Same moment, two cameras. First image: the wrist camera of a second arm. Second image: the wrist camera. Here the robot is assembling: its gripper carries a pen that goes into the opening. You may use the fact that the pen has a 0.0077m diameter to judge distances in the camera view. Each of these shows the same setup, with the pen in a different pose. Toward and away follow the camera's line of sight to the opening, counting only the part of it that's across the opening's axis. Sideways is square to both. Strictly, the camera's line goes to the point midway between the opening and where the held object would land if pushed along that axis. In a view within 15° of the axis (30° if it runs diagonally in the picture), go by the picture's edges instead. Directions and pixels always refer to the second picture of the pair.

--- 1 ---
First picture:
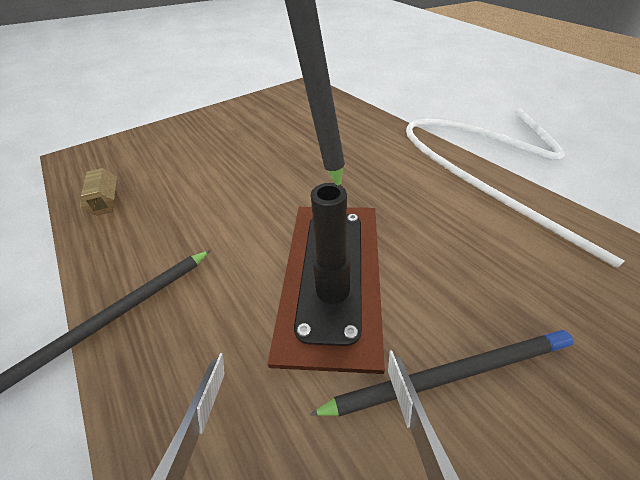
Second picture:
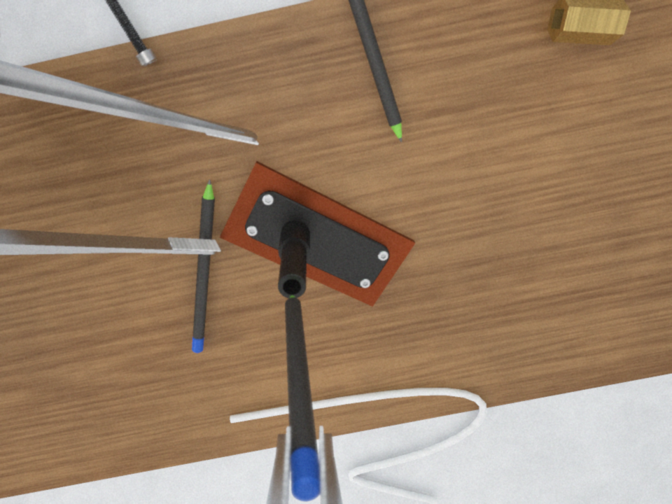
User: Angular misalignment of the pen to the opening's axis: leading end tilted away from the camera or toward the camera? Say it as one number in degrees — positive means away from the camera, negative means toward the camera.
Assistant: 8
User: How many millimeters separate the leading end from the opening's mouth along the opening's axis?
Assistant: 0.2 mm

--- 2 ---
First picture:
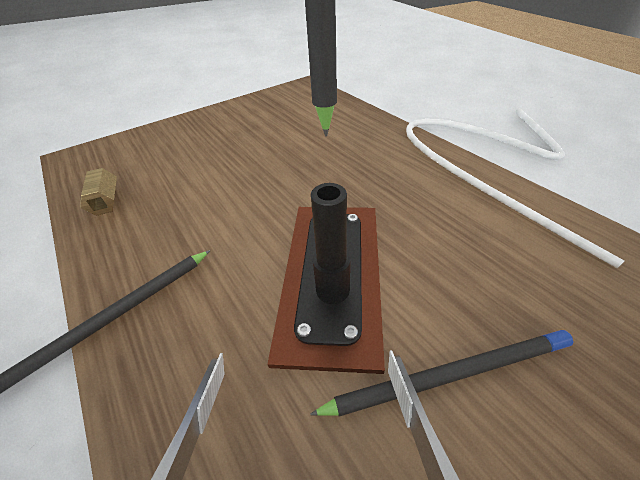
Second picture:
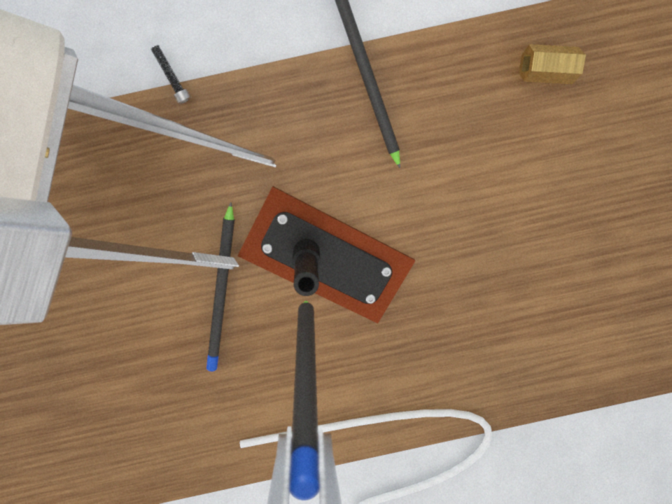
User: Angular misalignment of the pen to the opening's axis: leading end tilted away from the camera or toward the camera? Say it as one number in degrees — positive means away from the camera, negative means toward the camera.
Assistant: 0
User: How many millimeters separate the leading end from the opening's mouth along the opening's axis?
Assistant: 24.0 mm

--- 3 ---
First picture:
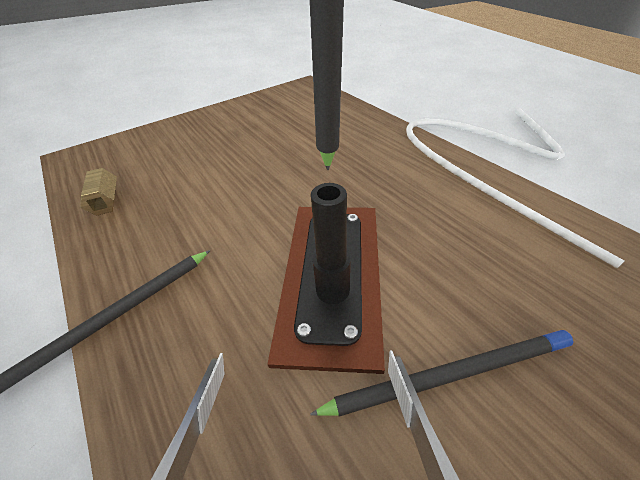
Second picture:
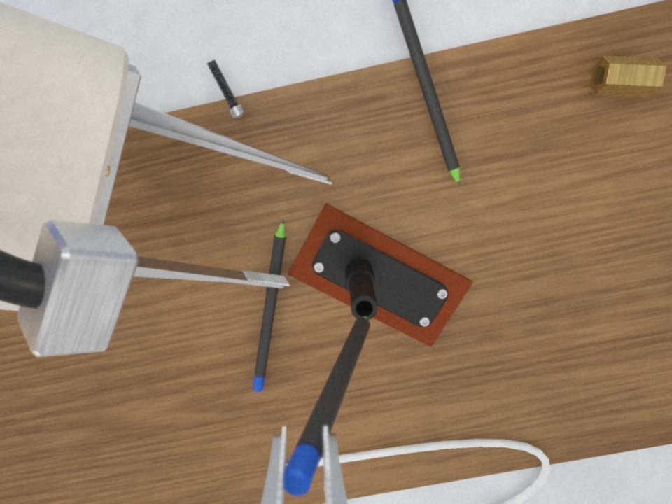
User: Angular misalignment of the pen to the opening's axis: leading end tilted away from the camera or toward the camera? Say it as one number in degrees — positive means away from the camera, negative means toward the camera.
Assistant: 5
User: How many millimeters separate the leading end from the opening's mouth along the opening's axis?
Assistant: 10.7 mm

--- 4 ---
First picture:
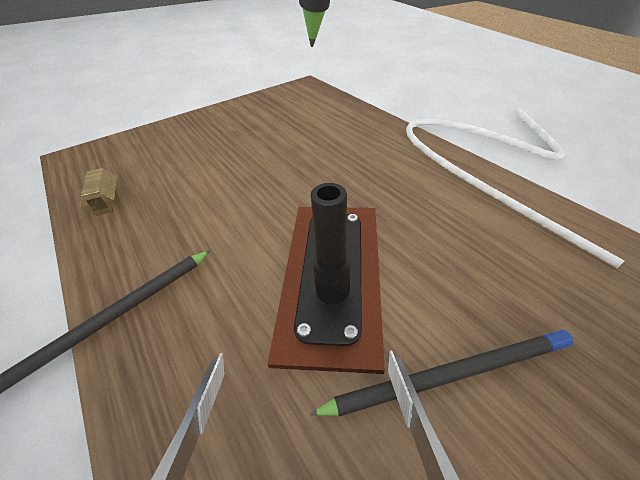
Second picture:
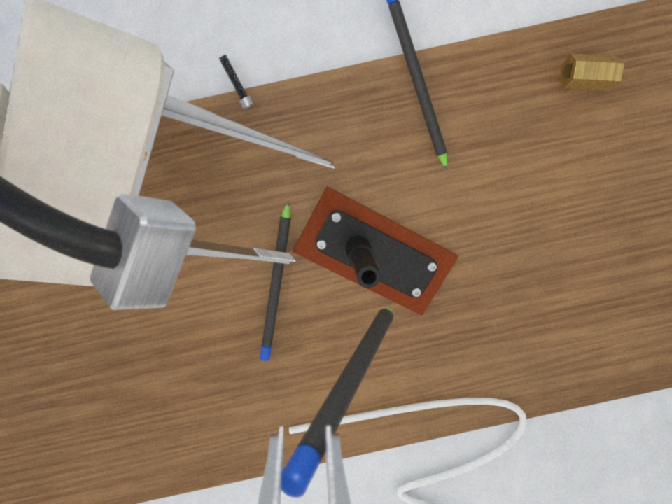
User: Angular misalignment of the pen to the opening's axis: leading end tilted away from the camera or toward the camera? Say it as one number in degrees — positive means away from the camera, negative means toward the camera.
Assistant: 9
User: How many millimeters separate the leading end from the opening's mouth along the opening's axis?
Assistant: 49.8 mm

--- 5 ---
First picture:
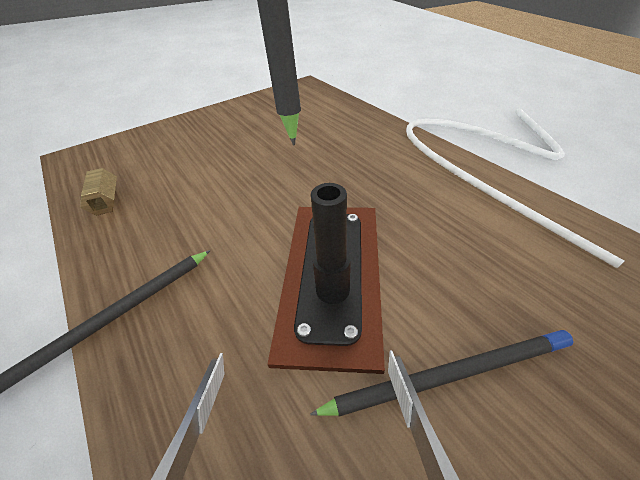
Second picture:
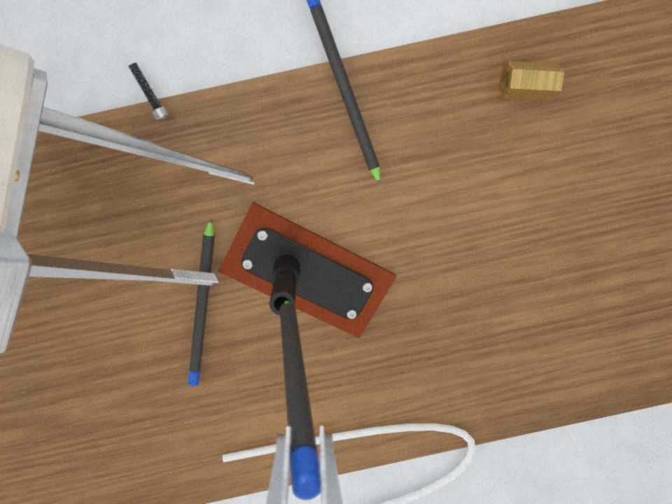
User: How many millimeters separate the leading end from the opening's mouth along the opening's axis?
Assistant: 21.6 mm
